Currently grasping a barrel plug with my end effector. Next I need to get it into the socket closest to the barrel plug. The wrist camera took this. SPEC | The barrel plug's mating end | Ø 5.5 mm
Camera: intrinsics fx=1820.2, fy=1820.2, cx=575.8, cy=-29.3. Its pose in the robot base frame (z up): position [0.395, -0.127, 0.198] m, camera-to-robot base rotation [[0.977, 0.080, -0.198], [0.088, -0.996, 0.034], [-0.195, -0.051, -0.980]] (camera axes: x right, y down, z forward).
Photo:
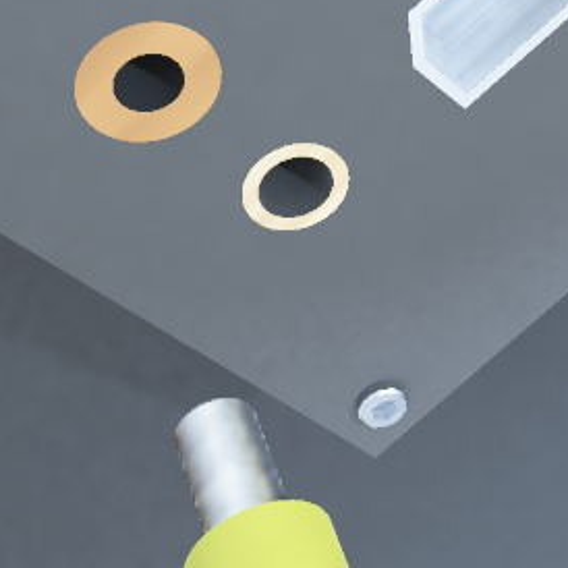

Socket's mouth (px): (148, 82)
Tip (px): (211, 417)
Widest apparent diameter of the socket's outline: 73 px
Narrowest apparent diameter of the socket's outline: 57 px
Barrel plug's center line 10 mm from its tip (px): (254, 538)
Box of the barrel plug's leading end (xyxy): [183, 397, 239, 437]
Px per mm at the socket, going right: 12.8
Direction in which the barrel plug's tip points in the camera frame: [-0.41, -0.59, 0.70]
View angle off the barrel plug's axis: 53°
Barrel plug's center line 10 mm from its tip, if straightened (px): (240, 530)

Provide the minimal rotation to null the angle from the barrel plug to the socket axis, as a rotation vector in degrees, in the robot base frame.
[-6, -5, 0]

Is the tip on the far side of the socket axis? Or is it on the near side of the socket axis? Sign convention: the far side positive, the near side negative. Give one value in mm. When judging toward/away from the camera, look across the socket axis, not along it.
4

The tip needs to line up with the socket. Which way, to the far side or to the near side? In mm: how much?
Near side, 4 mm

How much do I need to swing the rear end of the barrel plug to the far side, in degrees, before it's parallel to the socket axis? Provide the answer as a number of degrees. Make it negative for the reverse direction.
-7

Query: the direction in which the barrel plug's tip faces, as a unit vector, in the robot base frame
[-0.58, 0.58, -0.57]
